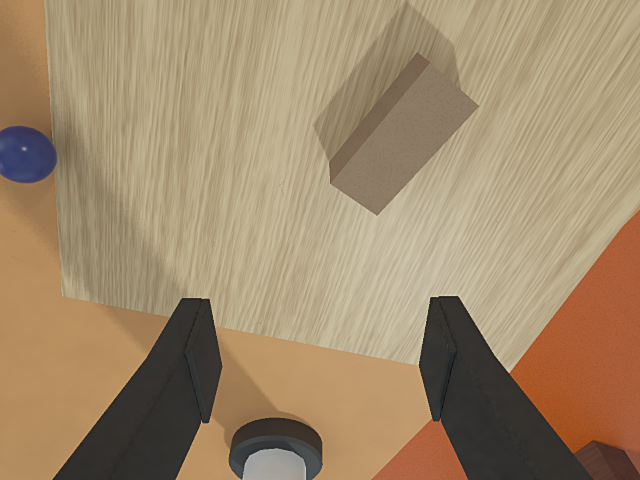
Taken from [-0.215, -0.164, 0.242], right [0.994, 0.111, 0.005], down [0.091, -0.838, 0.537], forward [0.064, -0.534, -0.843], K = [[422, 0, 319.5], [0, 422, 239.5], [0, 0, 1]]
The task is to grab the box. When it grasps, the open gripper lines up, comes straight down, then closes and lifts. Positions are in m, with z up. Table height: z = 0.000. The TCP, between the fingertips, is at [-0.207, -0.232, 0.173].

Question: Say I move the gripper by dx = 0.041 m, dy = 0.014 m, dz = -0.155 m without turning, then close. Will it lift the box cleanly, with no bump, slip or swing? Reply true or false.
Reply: false
